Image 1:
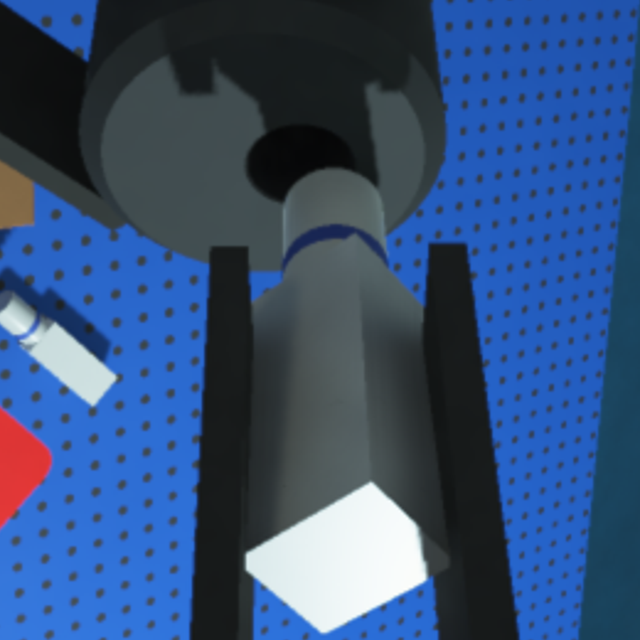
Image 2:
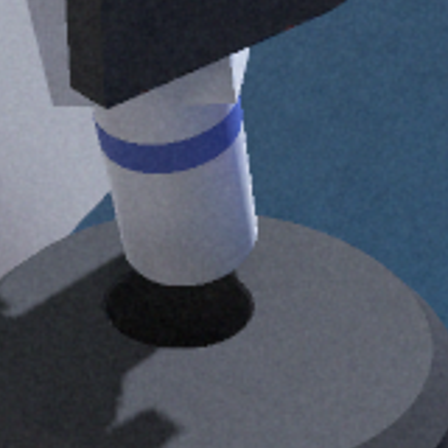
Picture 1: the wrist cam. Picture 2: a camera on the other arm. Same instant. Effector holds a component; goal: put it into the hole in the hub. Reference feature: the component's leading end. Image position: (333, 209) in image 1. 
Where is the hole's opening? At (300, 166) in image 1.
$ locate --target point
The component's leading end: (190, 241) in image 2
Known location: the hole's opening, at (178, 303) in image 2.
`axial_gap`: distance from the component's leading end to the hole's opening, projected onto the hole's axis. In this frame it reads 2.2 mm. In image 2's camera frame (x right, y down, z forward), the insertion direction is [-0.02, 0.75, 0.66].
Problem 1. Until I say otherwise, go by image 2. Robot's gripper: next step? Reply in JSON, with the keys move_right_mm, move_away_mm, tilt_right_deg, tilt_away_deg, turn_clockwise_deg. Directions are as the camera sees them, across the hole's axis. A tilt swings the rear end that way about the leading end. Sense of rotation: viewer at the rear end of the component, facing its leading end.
{"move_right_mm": -0.8, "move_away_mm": -5.4, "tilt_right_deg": 9, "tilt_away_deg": 9, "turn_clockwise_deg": 0}
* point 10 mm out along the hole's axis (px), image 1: (301, 235)
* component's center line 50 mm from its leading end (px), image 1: (346, 559)
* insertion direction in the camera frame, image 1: [-0.02, -0.76, 0.65]
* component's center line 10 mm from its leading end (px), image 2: (172, 139)
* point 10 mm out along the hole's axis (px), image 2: (181, 189)
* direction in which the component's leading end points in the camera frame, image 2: [0.15, 0.63, 0.76]
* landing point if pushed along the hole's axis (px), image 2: (190, 265)
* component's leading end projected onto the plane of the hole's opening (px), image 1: (332, 195)

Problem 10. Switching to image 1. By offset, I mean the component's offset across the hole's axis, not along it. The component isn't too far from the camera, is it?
Yes, it is.

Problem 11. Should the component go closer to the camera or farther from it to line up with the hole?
Closer
